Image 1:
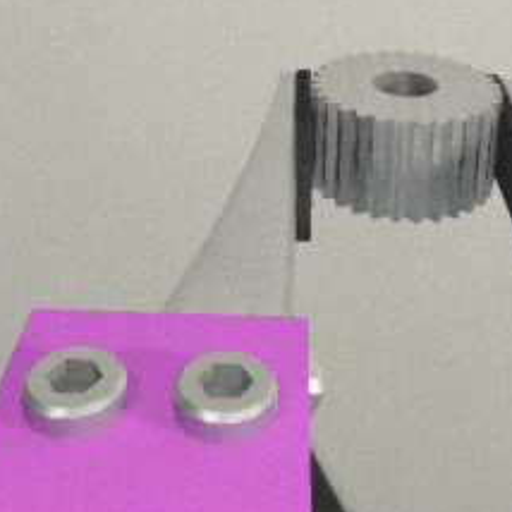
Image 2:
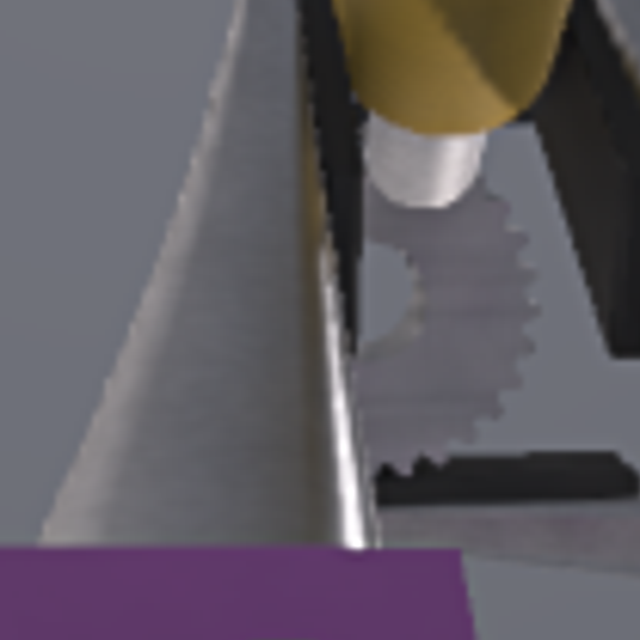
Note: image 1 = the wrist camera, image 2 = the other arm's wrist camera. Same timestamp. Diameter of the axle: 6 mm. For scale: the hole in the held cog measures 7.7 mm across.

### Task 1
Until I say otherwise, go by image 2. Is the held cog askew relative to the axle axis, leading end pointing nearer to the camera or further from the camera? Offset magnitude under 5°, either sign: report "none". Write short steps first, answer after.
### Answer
Leading end at (366, 302)
10 mm back along its center line: (357, 288)
If it were straight, that would be at (360, 341)
The difference has a component of 48.6 px further from the camera
At about 14.43 px/mm, that's 48.6 / 14.43 = 3.4 mm
Its back end leans asin(3.4 / 10) = 20° that way, so its leading end points nearer to the camera
Answer: nearer
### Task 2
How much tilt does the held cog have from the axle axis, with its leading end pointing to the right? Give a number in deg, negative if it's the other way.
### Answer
+5
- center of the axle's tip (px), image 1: (310, 368)
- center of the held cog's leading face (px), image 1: (399, 175)
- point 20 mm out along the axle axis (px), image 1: (372, 242)
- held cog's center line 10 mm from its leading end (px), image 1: (404, 99)
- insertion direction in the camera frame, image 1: [-0.37, 0.88, 0.30]
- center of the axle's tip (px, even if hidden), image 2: (419, 161)
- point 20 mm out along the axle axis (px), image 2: (401, 264)
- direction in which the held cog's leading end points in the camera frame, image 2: [-0.02, -0.13, -0.99]
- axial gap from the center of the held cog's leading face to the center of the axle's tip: 28.9 mm
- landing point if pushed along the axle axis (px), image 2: (386, 159)
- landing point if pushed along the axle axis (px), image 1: (309, 358)
